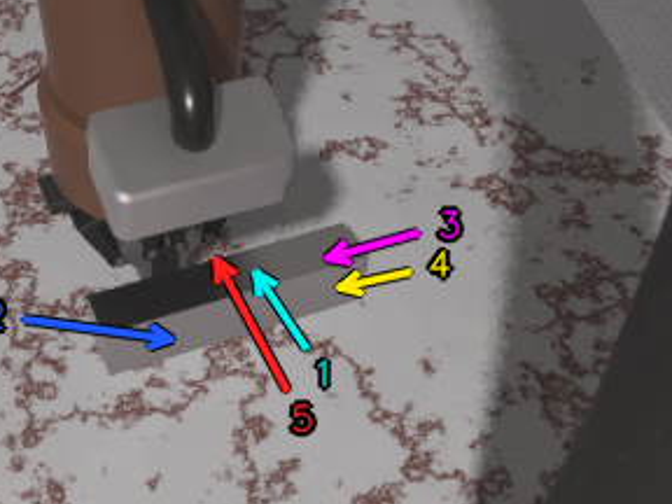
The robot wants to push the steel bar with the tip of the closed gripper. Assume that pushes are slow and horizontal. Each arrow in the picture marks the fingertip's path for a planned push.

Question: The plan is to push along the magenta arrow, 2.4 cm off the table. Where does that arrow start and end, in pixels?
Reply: From [416, 233] to [328, 257]

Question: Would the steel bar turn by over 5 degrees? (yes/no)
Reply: no
